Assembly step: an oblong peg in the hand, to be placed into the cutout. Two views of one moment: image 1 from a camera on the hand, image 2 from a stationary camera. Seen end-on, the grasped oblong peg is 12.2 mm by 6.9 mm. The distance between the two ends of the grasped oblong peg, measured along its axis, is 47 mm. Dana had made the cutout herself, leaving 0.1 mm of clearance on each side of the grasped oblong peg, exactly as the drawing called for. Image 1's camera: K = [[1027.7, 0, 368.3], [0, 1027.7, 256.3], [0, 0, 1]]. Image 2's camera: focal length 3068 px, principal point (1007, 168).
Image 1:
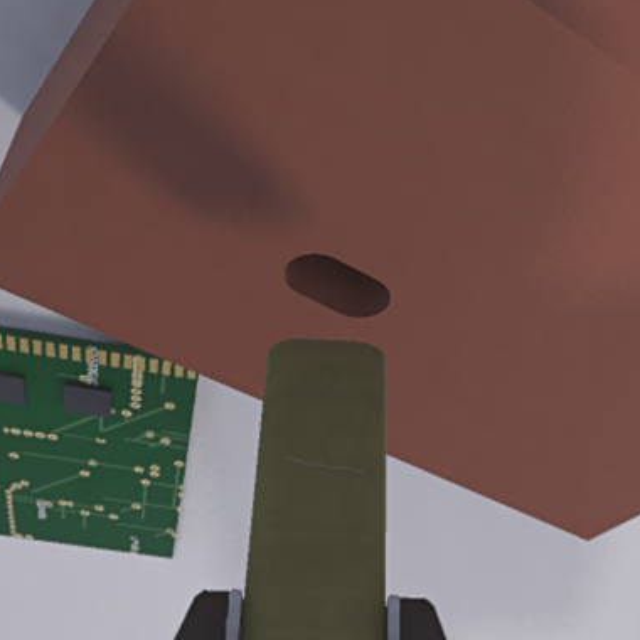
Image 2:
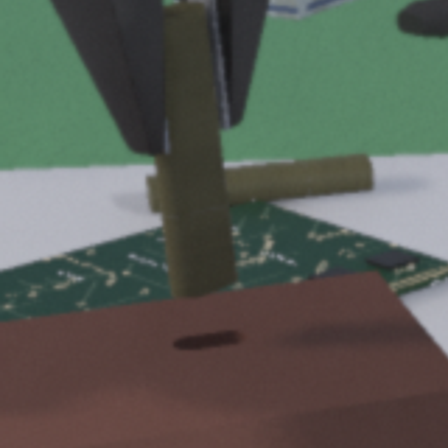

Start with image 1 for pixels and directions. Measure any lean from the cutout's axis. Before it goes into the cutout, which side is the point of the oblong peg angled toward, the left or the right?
It's angled toward the left.
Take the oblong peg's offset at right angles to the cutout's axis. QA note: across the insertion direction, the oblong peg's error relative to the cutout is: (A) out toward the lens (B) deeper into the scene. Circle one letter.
B
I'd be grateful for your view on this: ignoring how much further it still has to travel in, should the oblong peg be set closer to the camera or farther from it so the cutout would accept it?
closer
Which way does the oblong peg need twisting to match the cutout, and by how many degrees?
Clockwise, 32°
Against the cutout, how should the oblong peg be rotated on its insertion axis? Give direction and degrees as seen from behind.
Clockwise 32°
